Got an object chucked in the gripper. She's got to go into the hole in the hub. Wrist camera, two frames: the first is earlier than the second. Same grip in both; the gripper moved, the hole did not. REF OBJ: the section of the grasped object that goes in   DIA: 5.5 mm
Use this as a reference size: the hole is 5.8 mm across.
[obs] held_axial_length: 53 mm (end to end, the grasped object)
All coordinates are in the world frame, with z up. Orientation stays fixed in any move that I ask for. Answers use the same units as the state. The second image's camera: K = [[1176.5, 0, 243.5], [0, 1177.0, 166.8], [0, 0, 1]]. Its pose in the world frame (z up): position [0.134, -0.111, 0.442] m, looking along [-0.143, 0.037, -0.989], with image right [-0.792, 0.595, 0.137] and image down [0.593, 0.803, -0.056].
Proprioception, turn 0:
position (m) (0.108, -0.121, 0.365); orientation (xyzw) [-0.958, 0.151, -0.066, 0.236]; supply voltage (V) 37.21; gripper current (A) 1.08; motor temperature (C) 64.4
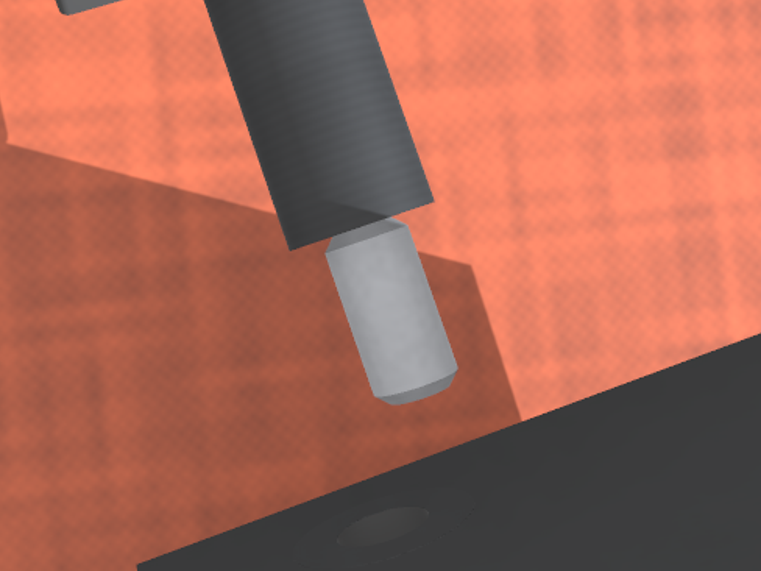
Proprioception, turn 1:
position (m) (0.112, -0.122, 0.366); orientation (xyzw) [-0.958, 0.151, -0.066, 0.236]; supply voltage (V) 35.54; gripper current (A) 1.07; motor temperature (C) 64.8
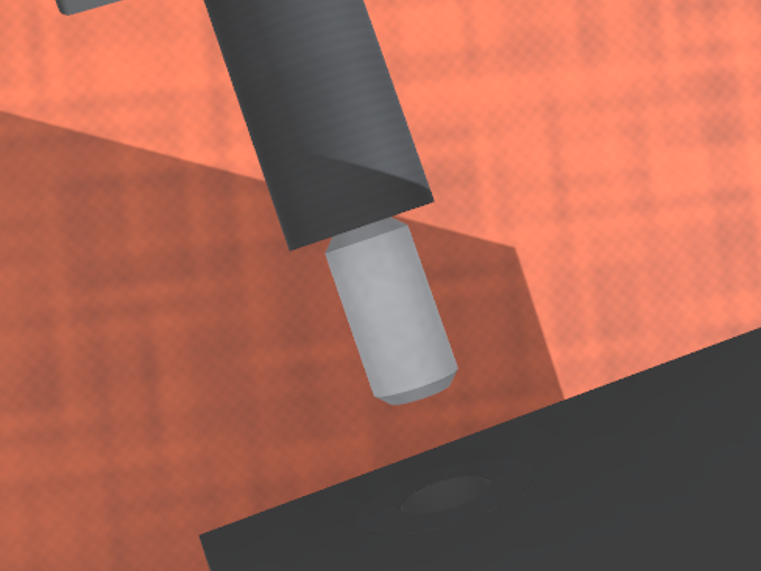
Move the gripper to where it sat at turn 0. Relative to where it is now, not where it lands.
(-0.004, 0.001, -0.001)

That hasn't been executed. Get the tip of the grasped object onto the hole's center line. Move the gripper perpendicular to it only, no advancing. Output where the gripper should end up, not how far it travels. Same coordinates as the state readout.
(0.112, -0.122, 0.366)

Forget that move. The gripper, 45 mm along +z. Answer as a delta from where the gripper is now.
(0.000, 0.000, 0.045)
